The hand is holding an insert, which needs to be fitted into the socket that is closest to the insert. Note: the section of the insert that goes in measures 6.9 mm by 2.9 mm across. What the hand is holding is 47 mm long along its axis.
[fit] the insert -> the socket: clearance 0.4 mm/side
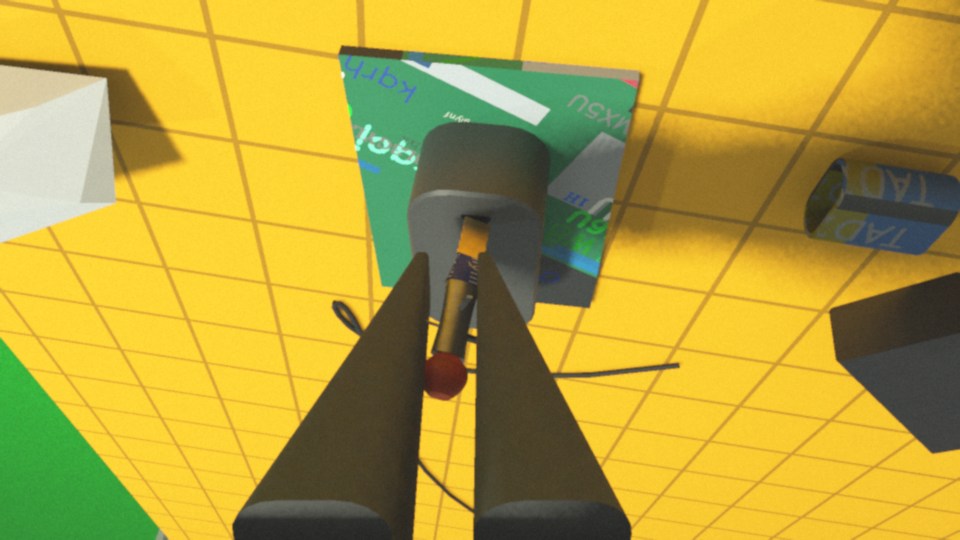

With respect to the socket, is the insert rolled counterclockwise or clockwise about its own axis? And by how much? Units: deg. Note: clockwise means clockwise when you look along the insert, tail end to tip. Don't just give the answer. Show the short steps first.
Across its tip, its midline runs from x=463, y=218 to x=488, y=228
Matched to the socket, that would run from x=462, y=221 to x=489, y=225
So it's rolled about 22° clockwise
Final answer: clockwise, 22 degrees

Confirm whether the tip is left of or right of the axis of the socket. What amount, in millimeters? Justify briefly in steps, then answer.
Tip at x=476, y=223, socket at x=476, y=220
Gap along the axis ≈ 0.9 mm
Pushed straight in, it lands at x=476, y=220
Its miss has a component of 0.5 px right
Scale that way ≈ 3.99 px/mm
Offset = 0.5 / 3.99 = 0.1 mm
Final answer: right, 0.1 mm

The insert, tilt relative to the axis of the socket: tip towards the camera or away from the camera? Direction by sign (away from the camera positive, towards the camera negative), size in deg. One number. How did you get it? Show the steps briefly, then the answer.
Tip at x=476, y=223
30 mm back along its center line: x=453, y=327
If it were straight, that would be at x=459, y=326
The difference has a component of 2.6 px away from the camera
At about 2.18 px/mm, that's 2.6 / 2.18 = 1.2 mm
Its tail end leans asin(1.2 / 30) = 2° that way, so its tip points towards the camera
Final answer: -2

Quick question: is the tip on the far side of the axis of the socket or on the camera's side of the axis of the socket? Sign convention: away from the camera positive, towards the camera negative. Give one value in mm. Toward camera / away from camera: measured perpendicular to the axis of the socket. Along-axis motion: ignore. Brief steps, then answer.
Tip at x=476, y=223, socket at x=476, y=220
Gap along the axis ≈ 0.9 mm
Pushed straight in, it lands at x=476, y=220
Its miss has a component of 0.3 px away from the camera
Scale that way ≈ 2.44 px/mm
Offset = 0.3 / 2.44 = 0.1 mm
Final answer: 0.1

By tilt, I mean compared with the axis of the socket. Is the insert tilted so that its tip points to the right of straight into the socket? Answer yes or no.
yes

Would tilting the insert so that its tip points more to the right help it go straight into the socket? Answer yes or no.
no
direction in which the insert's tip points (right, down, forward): [0.17, -0.84, 0.52]
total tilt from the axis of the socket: 3 degrees
